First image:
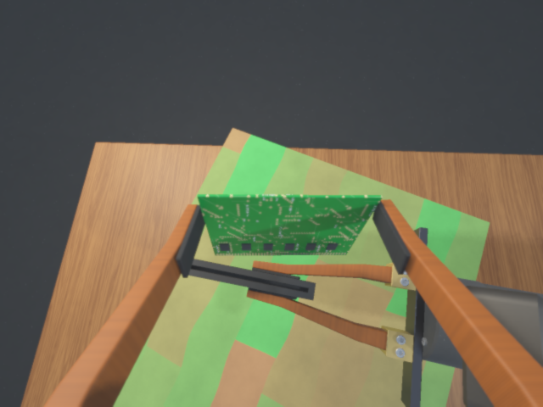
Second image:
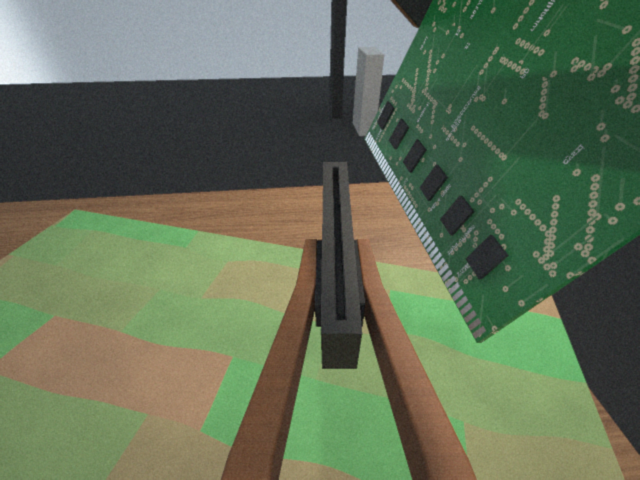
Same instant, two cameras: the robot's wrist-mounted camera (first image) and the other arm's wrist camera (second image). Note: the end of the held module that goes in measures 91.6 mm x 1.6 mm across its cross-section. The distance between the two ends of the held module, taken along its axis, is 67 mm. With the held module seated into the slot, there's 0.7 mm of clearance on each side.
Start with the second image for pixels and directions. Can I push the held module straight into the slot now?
Not yet. Swing the held module's tail end 21° to the left and 5° nearer to the camera, pivoting on its leading end. Twist it 12° clockwise, as seen from its tail end. Shift the held module 24.2 mm to the left and 17.4 mm further from the camera. Then guide it straight in.

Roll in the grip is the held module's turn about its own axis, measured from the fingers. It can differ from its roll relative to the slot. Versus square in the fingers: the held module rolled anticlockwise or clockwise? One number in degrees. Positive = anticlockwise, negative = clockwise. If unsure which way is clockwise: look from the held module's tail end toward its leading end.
1
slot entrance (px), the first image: [248, 278]
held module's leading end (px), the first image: [281, 254]
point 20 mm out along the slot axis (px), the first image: [246, 279]
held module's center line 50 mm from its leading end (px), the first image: [288, 215]
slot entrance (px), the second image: [337, 224]
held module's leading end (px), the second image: [405, 210]
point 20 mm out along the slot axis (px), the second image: [338, 185]
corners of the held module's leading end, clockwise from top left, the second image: [365, 141], [368, 142], [476, 334], [471, 334]
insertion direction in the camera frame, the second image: [0.02, 0.71, 0.70]
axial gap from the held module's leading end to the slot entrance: 24.5 mm
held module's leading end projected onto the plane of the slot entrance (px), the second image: [394, 260]
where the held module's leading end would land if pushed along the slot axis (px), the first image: [280, 256]
